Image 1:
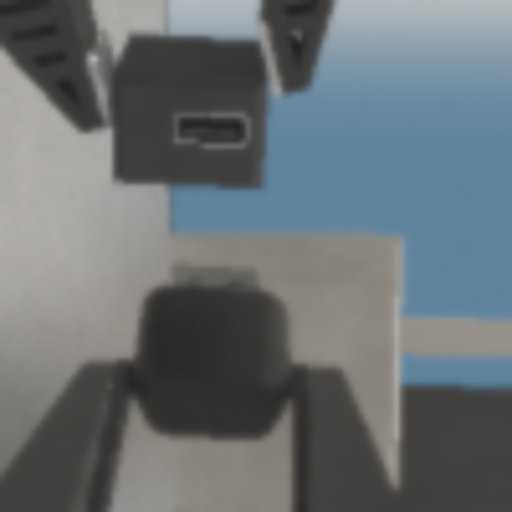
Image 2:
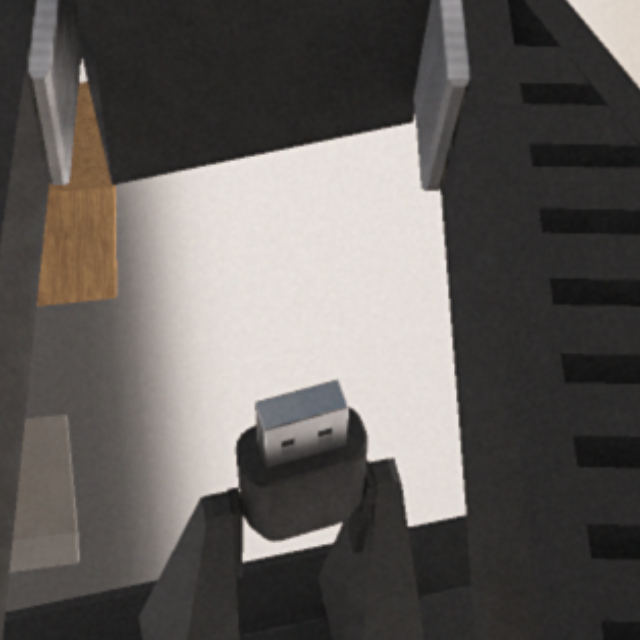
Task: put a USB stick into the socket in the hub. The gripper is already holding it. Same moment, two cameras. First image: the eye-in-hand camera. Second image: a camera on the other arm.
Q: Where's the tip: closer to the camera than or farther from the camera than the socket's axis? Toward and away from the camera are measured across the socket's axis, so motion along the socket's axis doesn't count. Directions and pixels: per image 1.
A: Closer

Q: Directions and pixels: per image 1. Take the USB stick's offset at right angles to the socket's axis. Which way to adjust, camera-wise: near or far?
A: Far.

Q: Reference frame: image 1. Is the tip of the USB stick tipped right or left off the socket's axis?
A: Left

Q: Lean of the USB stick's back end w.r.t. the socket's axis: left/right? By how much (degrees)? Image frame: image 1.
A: Right, 2°

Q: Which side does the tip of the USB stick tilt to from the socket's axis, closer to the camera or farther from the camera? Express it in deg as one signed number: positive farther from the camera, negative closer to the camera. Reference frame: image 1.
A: 1

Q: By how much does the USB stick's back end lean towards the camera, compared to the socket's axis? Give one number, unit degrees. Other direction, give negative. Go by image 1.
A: 1

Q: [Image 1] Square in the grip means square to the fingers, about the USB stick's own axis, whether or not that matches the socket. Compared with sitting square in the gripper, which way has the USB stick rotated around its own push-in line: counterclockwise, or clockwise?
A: It has rotated clockwise, by 4 degrees.

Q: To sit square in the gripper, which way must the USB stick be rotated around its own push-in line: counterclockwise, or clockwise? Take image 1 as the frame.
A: It must be rotated counterclockwise, by 4 degrees.
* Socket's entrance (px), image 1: (210, 129)
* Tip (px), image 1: (215, 281)
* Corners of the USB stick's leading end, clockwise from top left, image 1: (172, 262), (261, 268), (258, 299), (170, 293)
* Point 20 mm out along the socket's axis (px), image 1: (204, 167)
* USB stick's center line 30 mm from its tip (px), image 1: (211, 384)
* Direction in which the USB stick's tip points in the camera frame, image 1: [-0.01, -0.45, 0.89]
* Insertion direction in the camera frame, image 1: [0.02, -0.46, 0.89]
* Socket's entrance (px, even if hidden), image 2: (279, 81)
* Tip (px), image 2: (301, 404)
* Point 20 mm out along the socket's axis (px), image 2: (275, 199)
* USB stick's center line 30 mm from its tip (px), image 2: (302, 493)
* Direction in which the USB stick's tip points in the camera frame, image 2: [-0.03, -0.65, -0.76]
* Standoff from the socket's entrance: 68.5 mm
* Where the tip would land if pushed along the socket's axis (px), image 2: (324, 82)
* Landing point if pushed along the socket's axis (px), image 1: (233, 124)
